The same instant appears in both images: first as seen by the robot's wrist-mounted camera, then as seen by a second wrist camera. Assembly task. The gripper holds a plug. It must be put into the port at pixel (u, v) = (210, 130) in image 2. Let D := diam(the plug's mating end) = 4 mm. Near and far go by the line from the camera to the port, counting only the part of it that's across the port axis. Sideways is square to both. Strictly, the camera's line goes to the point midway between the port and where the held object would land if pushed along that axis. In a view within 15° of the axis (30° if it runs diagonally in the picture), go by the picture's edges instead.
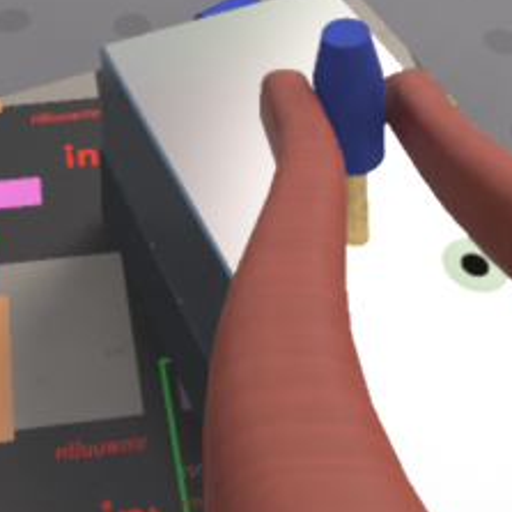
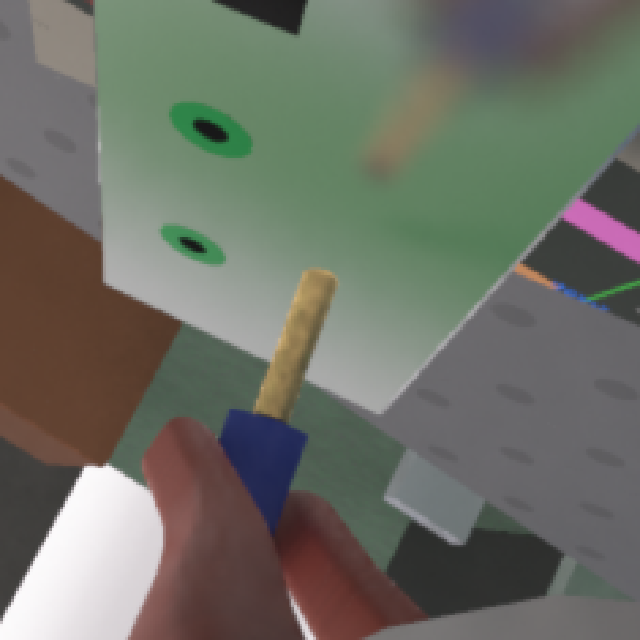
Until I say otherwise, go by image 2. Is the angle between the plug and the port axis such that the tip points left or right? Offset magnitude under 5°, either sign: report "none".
Left
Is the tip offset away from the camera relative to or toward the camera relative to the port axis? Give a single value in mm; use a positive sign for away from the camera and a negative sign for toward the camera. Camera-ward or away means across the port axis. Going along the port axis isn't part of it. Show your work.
Image 2: tip at [322, 272], port at [210, 130]
Image 1: tip at [356, 239], port at [474, 265]
Let g be the gap along the axis, d the offset away from image 2's camera, and s the offset to the right in image 2
s ≈ 18.3 mm
In image 2 it looks 7.9 mm out along the axis: 0.9 g + 0.44 d - 0.03 s = 7.9
In image 1 it looks -16.2 mm across the axis (right is positive): -0.75 d - 0.66 s = -16.2
Solving: g = 6.7 mm, d = 5.5 mm
=> 5.5
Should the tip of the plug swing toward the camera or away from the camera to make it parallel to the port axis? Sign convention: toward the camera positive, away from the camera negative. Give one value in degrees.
-8
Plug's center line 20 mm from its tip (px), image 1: [351, 141]
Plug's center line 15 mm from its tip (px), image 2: [277, 397]
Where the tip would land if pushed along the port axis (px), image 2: [349, 221]
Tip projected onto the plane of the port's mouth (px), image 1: [349, 266]
